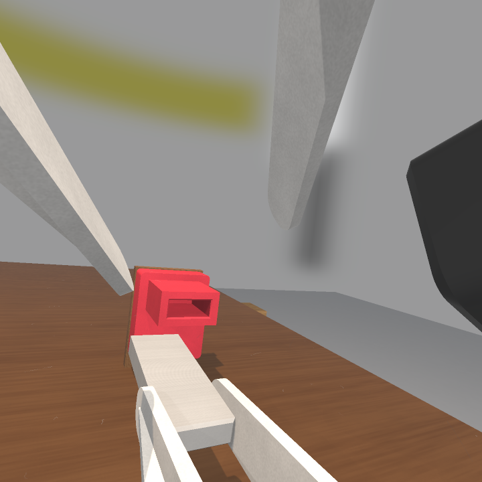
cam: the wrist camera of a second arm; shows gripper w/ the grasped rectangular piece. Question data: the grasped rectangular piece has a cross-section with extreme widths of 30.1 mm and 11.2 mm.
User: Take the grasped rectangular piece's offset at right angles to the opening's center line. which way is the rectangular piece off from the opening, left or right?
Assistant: left

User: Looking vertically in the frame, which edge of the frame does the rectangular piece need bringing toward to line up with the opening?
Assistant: The top edge

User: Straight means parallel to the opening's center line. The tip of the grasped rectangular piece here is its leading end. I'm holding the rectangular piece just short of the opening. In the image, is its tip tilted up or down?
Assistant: Up

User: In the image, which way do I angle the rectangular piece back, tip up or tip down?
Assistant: Tip down
